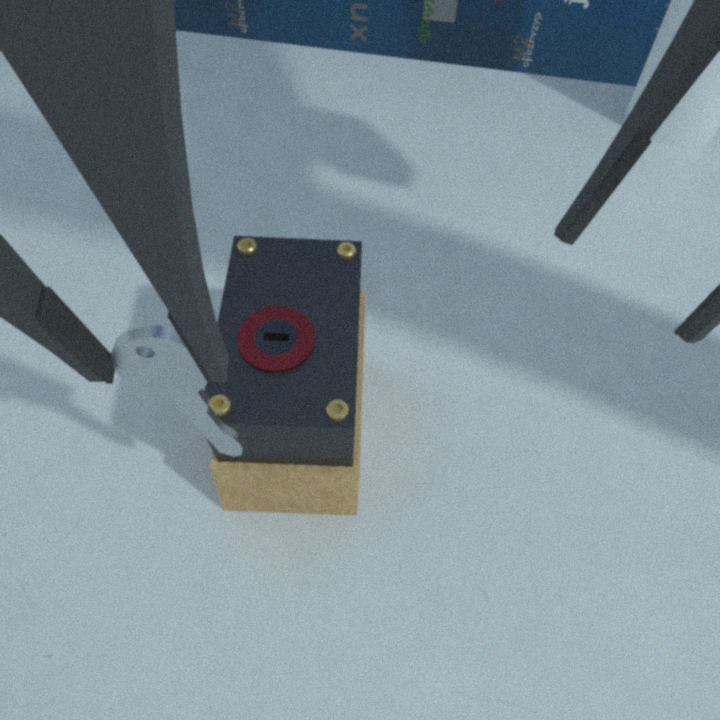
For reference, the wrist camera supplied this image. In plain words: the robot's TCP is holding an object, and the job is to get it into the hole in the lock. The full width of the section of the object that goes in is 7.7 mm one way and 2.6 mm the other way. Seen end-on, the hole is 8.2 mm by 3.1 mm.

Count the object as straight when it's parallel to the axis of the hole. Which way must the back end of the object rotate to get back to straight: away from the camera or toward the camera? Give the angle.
Toward the camera, 15°
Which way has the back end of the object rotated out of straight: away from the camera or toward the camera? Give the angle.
Away from the camera, 15°
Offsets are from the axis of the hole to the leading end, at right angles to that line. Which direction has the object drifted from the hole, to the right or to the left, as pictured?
It has drifted to the left.
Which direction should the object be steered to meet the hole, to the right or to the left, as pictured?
It should be steered to the right.
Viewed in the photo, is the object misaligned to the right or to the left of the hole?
Left
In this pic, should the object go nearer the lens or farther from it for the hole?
Farther
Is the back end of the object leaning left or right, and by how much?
Left, 14°
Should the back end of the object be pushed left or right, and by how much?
Right, 14°
